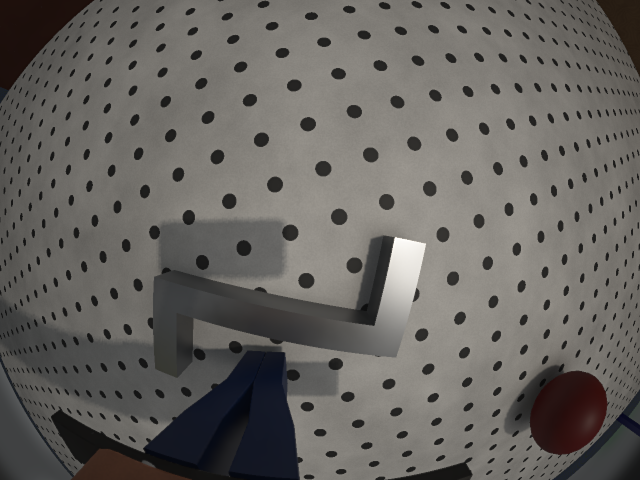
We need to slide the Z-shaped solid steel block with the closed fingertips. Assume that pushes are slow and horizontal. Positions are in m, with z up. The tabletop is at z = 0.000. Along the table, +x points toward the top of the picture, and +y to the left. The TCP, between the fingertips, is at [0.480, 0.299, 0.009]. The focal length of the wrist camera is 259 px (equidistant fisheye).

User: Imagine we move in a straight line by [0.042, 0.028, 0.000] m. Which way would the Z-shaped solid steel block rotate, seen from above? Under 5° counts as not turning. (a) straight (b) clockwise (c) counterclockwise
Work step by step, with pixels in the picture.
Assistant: The push goes from [267, 368] to [207, 286].
In the picture, it goes mostly up.
The center of mass is at [272, 315].
The push's line passes left of the center of mass.
Pushing up, left of the center of mass, turns it clockwise.
Answer: b

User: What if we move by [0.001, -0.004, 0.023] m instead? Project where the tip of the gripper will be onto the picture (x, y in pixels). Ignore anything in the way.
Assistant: [266, 393]

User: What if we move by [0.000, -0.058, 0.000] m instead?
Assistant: [382, 367]

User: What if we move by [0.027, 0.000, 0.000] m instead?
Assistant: [263, 319]
